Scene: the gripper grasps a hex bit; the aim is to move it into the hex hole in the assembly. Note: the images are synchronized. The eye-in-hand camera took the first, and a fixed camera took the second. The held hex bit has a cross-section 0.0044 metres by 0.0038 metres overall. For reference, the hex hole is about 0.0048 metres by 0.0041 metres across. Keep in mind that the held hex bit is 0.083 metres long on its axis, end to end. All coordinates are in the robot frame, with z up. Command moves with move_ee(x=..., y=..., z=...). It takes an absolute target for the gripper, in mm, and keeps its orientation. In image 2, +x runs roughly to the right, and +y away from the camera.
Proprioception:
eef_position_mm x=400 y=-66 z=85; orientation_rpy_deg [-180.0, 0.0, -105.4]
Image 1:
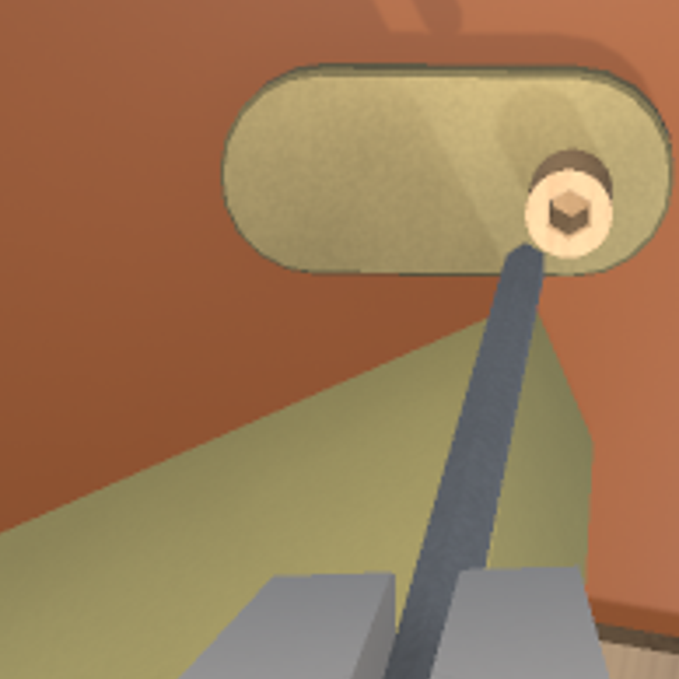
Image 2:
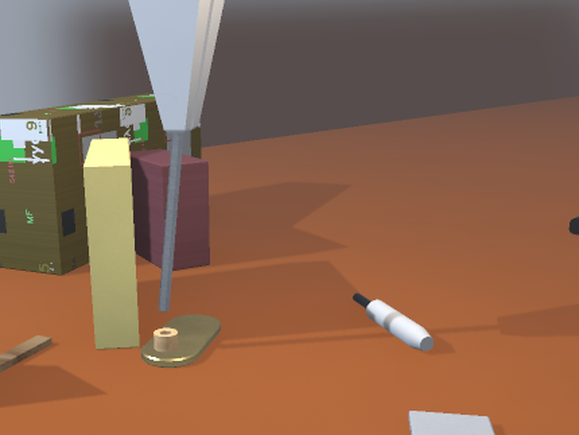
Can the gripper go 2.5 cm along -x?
move_ee(x=375, y=-66, z=85)
